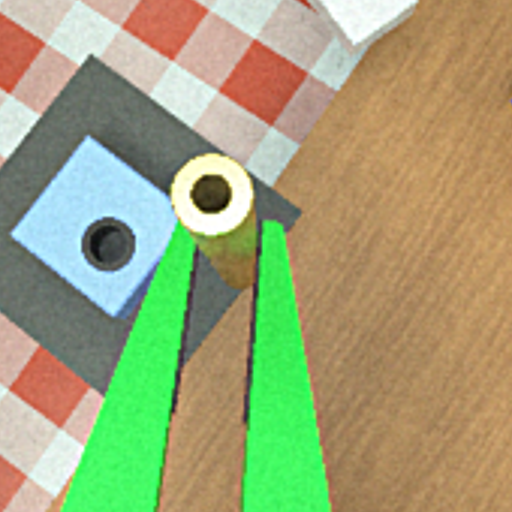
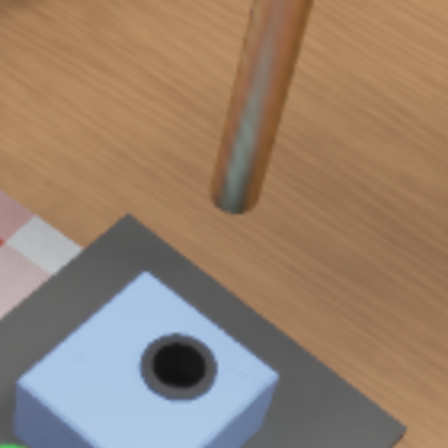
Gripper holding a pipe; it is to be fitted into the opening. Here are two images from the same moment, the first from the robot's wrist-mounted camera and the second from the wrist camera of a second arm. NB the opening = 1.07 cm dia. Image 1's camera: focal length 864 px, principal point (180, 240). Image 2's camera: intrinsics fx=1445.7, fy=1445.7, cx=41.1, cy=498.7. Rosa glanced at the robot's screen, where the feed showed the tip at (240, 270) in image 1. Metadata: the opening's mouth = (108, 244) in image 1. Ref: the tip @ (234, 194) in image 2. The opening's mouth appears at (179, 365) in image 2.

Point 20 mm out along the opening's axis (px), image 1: (93, 235)
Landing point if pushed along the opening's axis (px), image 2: (227, 221)
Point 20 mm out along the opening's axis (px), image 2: (193, 306)
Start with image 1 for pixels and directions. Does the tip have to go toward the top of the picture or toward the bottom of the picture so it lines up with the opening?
Up
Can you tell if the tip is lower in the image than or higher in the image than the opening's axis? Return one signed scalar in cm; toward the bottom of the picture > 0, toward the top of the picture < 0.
0.81
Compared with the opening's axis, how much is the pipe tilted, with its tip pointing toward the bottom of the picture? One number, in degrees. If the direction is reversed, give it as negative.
0.0
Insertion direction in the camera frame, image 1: [0.10, 0.11, 0.99]
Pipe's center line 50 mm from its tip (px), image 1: (233, 251)
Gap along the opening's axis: 0.88 cm
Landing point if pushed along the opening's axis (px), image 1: (241, 272)
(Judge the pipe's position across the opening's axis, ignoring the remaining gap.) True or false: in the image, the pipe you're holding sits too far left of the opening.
False
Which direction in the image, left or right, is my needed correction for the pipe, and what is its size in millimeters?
Left, 36.3 mm
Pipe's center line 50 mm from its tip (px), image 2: (282, 3)
